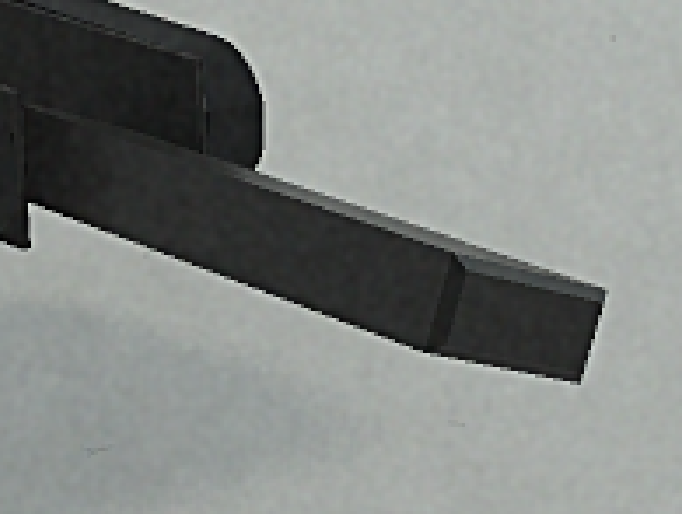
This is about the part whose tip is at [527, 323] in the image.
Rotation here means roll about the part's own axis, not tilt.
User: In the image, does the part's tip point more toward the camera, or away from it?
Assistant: toward
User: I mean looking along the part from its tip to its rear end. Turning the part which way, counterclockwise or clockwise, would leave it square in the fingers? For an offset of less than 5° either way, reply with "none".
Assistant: counterclockwise
